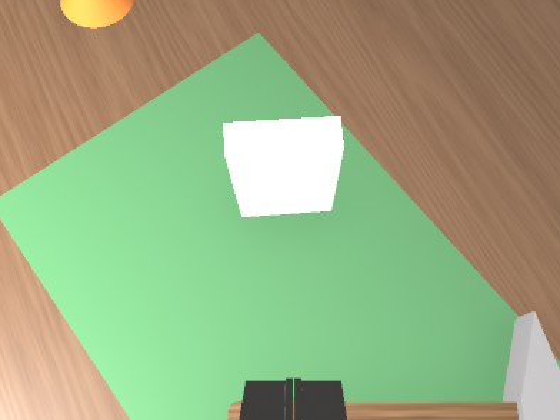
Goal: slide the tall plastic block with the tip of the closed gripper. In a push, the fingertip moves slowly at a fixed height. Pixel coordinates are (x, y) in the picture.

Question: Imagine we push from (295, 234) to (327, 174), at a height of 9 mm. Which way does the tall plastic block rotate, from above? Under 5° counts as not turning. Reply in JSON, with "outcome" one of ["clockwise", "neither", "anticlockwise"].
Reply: {"outcome": "anticlockwise"}
